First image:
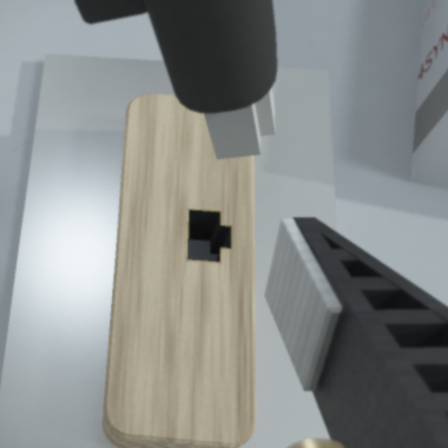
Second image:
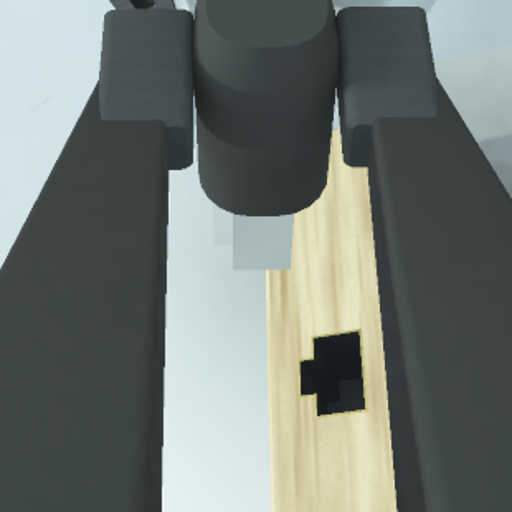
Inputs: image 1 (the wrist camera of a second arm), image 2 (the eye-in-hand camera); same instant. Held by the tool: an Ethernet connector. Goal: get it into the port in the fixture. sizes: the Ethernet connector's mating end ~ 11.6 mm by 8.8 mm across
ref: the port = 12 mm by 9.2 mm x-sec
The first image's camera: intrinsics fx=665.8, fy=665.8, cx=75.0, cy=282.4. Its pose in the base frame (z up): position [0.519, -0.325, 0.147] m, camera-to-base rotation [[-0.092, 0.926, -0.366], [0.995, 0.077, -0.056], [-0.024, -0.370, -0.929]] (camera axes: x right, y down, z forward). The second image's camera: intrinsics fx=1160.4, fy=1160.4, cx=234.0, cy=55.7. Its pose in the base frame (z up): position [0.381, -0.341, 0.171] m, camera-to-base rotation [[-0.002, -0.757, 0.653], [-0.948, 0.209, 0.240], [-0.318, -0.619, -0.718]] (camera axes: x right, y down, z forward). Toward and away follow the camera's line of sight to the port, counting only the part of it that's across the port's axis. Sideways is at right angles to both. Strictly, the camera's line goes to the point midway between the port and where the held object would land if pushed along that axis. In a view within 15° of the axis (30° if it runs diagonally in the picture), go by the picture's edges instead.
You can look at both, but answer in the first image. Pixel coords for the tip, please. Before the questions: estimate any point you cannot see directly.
(238, 126)
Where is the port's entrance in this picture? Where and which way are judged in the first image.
(204, 235)
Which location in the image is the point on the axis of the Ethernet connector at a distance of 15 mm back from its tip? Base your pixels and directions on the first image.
(224, 63)
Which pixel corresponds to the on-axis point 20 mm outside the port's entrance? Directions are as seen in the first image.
(221, 188)
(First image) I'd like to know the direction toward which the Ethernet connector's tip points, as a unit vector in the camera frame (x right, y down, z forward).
[0.34, 0.37, 0.86]
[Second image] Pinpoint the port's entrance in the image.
(338, 372)
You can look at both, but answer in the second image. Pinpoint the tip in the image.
(260, 227)
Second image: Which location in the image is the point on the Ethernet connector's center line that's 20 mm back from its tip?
(263, 125)
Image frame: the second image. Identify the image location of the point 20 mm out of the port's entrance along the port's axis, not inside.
(299, 308)
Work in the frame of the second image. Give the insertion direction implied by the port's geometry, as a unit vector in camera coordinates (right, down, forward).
[0.32, 0.62, 0.72]
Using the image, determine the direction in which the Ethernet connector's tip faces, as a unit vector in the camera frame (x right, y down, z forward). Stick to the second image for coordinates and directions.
[0.00, 0.65, 0.76]
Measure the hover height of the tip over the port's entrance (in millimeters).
40 mm
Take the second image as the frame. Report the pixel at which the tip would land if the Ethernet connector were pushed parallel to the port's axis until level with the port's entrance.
(344, 370)
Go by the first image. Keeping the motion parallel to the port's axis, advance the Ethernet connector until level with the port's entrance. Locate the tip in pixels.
(200, 236)
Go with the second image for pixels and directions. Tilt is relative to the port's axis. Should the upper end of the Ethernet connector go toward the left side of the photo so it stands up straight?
Yes
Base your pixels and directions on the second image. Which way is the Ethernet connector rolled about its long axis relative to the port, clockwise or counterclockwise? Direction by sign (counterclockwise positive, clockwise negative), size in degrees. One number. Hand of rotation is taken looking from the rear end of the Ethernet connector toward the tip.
+1
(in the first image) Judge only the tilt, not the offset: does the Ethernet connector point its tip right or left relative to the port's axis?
right
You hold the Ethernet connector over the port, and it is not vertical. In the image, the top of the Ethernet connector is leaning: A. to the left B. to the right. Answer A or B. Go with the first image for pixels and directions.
A
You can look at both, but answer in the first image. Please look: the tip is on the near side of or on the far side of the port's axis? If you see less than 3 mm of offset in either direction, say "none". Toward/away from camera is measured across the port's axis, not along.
none
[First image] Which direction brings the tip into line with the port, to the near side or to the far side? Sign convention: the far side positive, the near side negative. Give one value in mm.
+1
